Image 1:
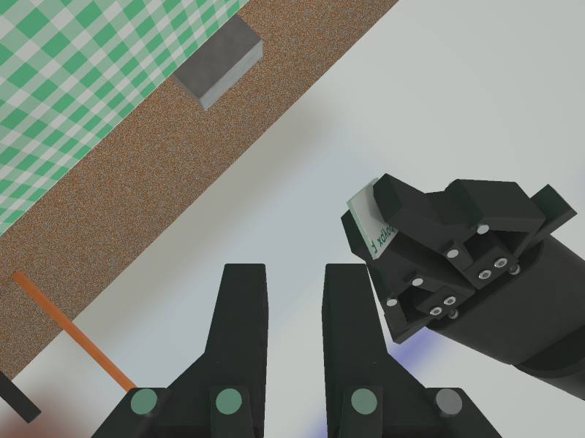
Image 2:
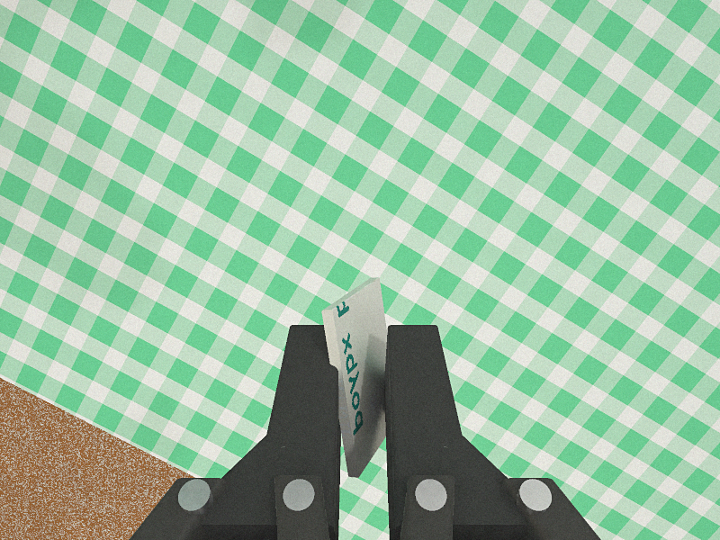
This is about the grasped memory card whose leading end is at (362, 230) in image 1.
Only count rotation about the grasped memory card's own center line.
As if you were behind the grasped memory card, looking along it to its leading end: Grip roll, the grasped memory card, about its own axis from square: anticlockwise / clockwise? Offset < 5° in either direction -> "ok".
Anticlockwise
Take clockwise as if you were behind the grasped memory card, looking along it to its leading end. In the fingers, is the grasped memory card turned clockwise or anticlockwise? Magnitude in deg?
Anticlockwise, 22°
